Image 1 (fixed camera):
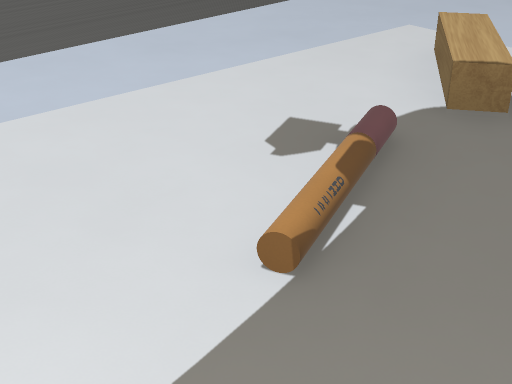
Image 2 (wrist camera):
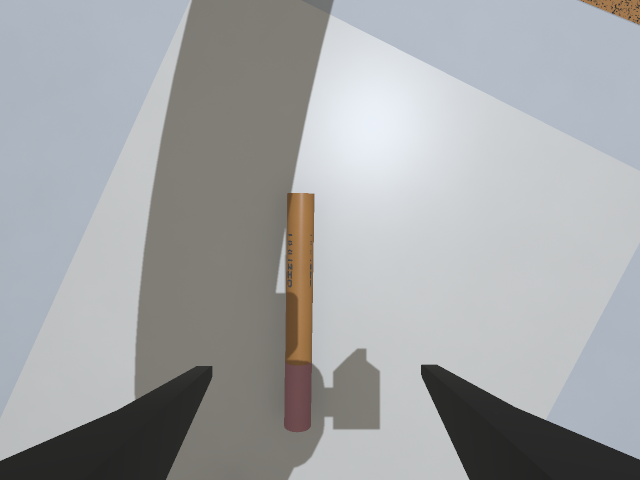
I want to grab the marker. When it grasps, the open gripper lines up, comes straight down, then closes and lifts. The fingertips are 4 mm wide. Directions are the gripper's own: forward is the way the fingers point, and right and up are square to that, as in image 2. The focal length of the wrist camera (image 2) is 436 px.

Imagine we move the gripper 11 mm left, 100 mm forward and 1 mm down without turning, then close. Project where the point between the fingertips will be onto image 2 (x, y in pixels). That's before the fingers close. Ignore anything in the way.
[298, 311]

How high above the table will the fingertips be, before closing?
5 mm

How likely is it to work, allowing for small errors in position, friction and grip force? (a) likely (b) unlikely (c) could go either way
a
